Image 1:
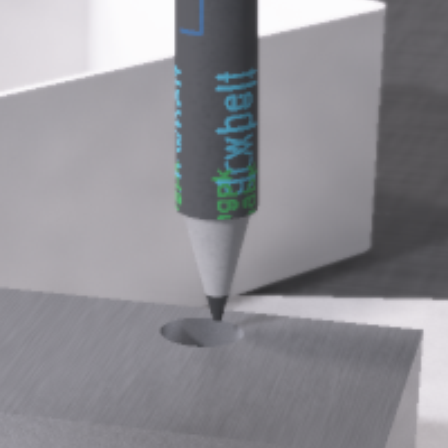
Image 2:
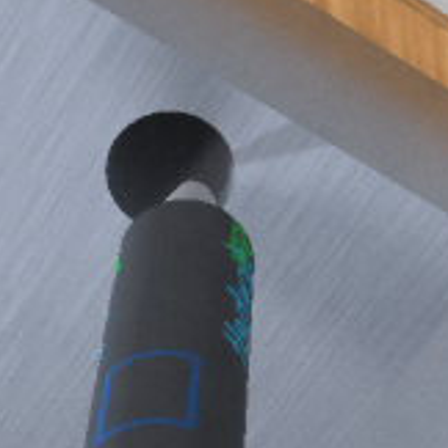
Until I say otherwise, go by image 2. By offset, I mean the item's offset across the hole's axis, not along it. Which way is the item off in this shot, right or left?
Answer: It's off to the right.
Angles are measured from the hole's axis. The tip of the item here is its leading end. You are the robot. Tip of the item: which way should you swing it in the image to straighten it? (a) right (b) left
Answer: b
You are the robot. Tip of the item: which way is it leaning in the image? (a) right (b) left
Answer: a
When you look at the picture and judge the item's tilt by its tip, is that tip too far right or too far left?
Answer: The tip is too far right.
